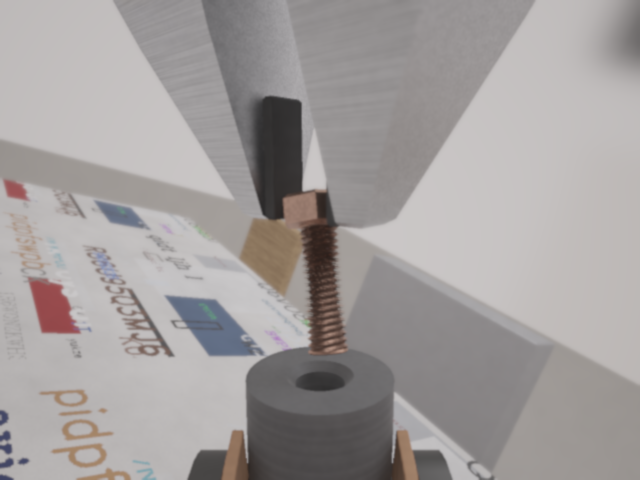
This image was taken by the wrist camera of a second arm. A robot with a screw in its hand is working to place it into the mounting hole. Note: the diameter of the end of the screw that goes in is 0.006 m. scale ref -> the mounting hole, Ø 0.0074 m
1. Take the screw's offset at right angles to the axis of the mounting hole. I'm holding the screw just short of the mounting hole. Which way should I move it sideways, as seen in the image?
Left.
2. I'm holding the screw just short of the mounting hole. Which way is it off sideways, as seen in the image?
Right.
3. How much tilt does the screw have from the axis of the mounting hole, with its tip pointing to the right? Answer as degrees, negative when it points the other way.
5
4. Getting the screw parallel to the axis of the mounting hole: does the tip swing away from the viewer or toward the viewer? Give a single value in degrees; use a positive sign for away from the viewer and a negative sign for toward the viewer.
15
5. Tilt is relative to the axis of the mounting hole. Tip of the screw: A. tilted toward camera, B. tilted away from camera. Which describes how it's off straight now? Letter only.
A
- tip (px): [328, 352]
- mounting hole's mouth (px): [320, 374]
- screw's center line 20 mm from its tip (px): [317, 216]
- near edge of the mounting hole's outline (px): [319, 386]
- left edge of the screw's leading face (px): [308, 354]
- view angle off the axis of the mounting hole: 64 degrees
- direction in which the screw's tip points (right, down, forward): [0.08, 0.99, -0.11]
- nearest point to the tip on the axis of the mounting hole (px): [320, 350]
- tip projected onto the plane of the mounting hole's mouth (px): [328, 376]
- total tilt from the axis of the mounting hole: 16 degrees
